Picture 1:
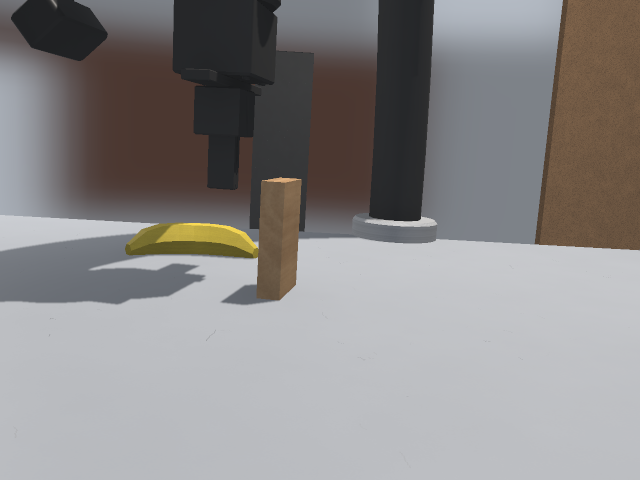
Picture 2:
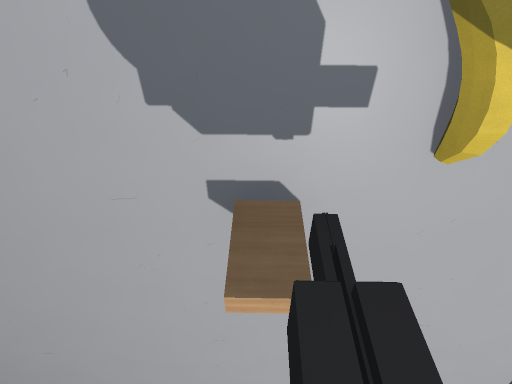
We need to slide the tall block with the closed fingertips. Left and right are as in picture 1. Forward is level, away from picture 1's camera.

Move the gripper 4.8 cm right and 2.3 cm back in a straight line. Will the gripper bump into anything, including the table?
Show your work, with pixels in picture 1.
Path of the gripper's tip: (222, 188) to (293, 195)
Height above the table: 6.0 cm to 6.0 cm
After 3.1 cm, a finger hits the tall block at (278, 191).
Answer: Yes
